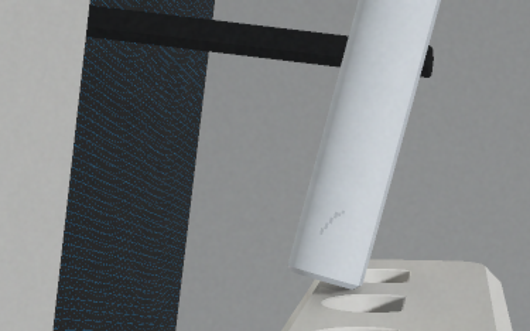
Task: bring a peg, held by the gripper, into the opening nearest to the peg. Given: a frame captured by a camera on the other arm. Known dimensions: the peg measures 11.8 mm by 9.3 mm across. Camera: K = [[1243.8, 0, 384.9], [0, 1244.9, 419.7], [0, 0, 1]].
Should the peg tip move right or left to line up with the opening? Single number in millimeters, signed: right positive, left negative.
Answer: 4.9
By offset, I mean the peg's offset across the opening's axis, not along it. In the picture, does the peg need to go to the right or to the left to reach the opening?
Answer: It needs to go to the right.
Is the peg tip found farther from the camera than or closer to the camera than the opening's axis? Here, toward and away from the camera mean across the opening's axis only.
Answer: farther
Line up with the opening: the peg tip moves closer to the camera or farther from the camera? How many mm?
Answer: closer, 5.0 mm
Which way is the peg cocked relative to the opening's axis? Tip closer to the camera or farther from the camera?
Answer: closer
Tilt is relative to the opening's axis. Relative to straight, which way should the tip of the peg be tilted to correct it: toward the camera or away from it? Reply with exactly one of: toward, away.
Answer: away
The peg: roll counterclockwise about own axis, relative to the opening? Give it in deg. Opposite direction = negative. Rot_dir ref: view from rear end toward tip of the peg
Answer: 0
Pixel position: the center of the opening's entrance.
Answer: (373, 302)
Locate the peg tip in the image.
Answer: (332, 283)
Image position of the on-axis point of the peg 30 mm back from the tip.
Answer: (398, 40)
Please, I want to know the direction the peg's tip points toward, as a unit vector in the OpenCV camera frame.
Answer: [-0.27, 0.96, 0.12]
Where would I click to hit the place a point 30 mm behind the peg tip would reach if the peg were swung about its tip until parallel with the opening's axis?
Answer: (332, 27)
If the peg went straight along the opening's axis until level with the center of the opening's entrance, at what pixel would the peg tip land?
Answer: (332, 295)
